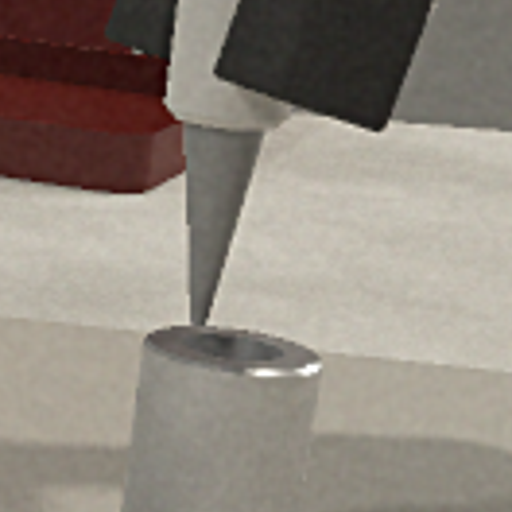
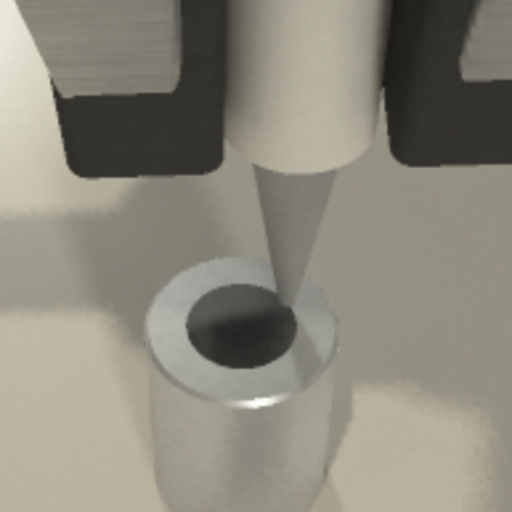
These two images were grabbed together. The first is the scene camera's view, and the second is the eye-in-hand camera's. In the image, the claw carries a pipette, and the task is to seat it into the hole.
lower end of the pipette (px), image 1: (198, 324)
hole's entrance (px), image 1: (233, 347)
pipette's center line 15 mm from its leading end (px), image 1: (220, 161)
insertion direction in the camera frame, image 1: [-0.09, 0.96, 0.27]
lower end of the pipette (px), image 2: (287, 299)
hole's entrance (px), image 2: (241, 325)
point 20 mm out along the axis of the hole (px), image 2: (245, 144)
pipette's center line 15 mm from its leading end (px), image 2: (295, 167)
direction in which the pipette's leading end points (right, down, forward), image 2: [0.04, 0.65, 0.76]
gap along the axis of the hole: 1.1 mm
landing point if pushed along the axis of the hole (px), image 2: (286, 308)
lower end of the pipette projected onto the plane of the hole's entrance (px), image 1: (196, 336)

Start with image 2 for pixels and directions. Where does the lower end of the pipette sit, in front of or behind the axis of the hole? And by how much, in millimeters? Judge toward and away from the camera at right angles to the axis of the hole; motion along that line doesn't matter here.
2.0 mm behind

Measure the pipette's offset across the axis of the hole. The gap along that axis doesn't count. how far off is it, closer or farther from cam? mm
farther, 2.0 mm

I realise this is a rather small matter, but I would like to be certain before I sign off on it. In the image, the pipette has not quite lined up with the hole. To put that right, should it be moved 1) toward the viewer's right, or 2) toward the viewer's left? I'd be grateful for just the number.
2

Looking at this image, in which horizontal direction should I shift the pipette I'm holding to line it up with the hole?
To the left.

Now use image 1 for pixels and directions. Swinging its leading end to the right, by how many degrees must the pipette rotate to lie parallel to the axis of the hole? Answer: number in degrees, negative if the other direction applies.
0
